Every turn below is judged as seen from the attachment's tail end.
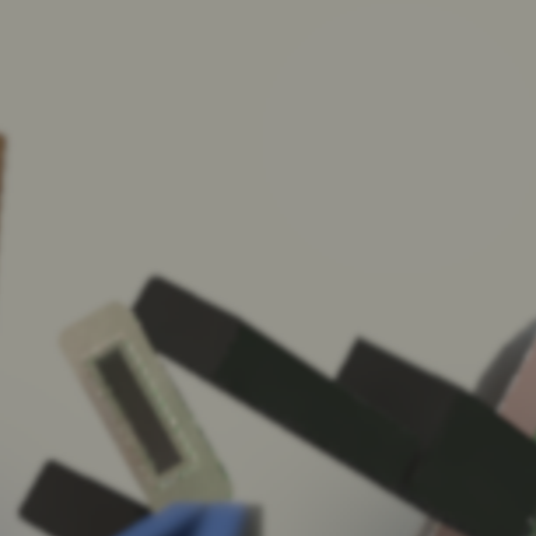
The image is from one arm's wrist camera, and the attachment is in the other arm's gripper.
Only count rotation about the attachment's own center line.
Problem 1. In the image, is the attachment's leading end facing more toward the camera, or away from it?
toward

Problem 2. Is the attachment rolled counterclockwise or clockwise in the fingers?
counterclockwise

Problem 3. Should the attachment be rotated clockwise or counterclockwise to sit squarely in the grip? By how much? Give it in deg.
31 degrees clockwise
